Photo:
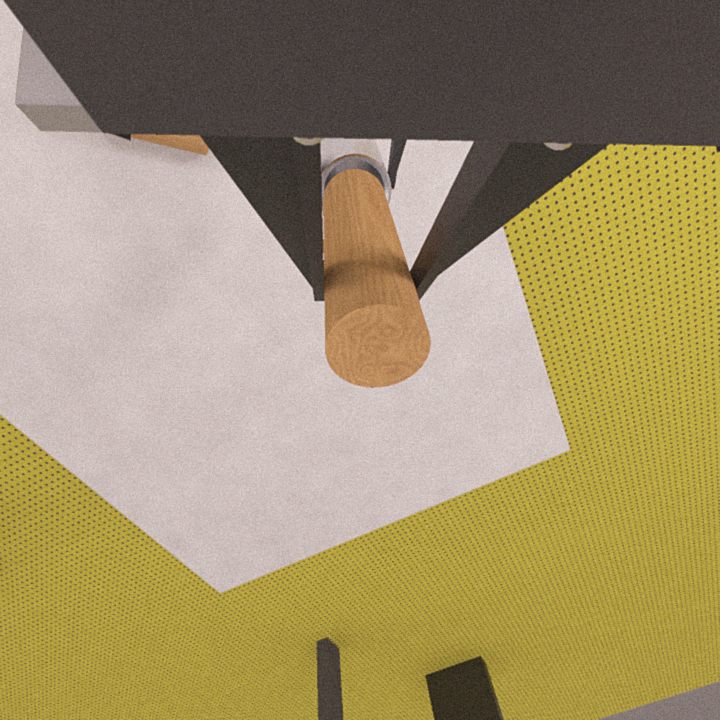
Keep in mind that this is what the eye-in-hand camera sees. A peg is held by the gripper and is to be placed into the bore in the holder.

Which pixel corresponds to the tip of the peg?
[354, 201]
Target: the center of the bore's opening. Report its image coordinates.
[354, 193]
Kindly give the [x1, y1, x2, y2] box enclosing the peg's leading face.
[323, 169, 385, 231]
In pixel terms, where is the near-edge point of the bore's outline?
[349, 161]
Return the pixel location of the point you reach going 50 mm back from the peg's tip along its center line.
[361, 246]
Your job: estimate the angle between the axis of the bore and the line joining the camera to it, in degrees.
20 degrees
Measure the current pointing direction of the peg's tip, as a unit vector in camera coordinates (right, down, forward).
[-0.07, -0.64, 0.76]
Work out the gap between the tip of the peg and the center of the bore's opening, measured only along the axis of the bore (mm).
11.9 mm
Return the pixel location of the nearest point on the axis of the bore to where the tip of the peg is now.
[356, 201]
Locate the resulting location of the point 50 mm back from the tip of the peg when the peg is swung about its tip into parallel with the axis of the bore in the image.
[361, 246]
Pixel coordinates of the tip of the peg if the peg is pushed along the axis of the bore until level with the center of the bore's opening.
[352, 193]
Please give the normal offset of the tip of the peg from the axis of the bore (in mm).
0.8 mm
